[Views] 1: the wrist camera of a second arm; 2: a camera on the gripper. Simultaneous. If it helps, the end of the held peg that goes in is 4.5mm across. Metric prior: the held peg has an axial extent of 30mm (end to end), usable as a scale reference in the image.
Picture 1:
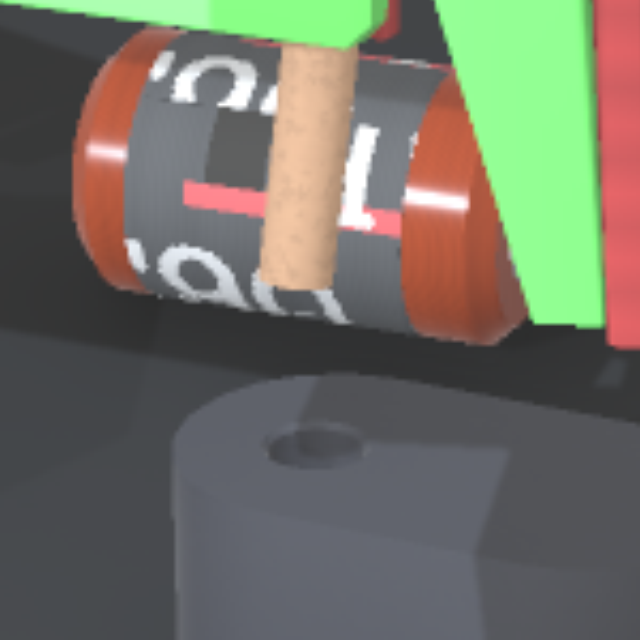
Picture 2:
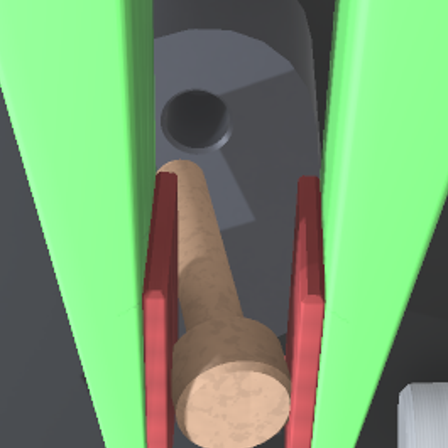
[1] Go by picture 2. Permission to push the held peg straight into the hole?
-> Not yet. Tilt the held peg's rear end 11° to the left, pivoting on its leading end. Shift the held peg 1.2 mm to the right and 0.6 mm further from the camera. Then slide it straight in.
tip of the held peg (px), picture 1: (295, 280)
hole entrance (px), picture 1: (316, 444)
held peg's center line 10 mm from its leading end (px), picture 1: (312, 120)
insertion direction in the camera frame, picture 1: [-0.05, 0.91, 0.41]
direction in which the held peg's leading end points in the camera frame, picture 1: [-0.14, 0.96, 0.25]
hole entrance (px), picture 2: (197, 122)
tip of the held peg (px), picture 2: (179, 182)
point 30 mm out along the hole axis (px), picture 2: (181, 321)
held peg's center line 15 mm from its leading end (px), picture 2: (205, 286)
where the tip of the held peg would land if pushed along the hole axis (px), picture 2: (185, 115)
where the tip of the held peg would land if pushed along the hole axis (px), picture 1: (297, 448)
